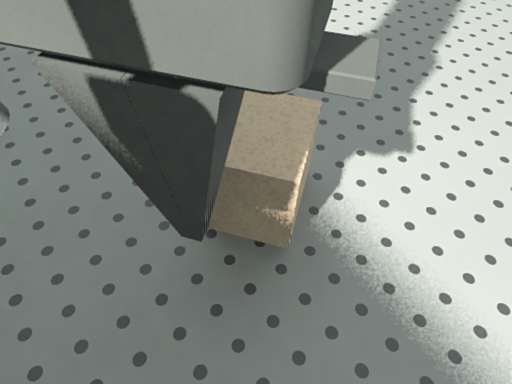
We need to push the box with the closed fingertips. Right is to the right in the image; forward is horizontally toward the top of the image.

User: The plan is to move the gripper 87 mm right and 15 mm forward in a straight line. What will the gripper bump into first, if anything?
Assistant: The box
